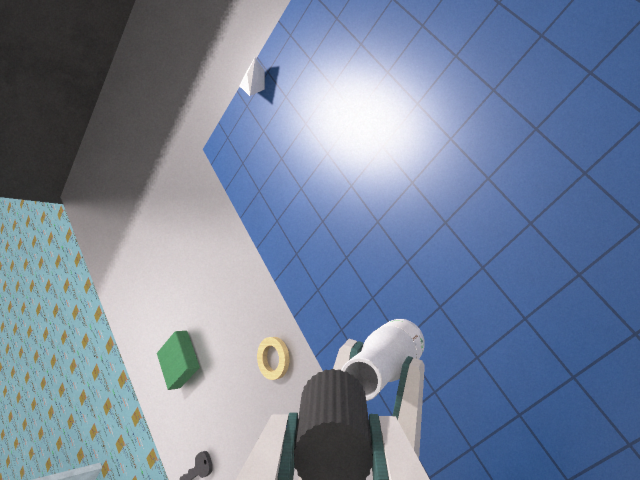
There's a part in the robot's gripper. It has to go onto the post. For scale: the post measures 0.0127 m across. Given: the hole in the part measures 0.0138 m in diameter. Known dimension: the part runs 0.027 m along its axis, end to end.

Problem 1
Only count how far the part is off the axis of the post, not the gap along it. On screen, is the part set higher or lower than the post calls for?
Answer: lower

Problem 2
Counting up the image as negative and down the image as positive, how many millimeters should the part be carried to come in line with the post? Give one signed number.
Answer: -2 mm

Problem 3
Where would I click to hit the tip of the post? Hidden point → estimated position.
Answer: (360, 379)

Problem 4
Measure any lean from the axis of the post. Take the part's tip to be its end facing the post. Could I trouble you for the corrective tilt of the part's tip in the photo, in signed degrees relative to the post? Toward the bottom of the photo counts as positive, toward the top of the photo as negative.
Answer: +10.2°

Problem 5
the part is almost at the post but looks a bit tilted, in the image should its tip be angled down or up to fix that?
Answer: its tip should be angled down.

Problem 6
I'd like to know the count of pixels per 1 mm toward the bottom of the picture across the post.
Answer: 3.4

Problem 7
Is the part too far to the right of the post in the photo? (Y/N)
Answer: N

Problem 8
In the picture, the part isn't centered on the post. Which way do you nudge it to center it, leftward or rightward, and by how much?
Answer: Rightward, 4 mm

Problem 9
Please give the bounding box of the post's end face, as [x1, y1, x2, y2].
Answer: [340, 357, 381, 401]

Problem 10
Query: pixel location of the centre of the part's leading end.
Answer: (333, 399)

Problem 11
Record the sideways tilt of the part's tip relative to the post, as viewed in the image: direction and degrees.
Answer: Left, 18.3°

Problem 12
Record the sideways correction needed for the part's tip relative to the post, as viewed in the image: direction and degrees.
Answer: Right, 18.3°

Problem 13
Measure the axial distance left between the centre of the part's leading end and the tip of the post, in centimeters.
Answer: 1.4 cm

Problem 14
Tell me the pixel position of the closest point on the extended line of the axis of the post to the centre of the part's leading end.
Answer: (346, 392)

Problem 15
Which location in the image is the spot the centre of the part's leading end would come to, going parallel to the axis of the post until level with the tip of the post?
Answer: (348, 385)

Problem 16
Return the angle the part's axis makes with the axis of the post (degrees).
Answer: 21.1°
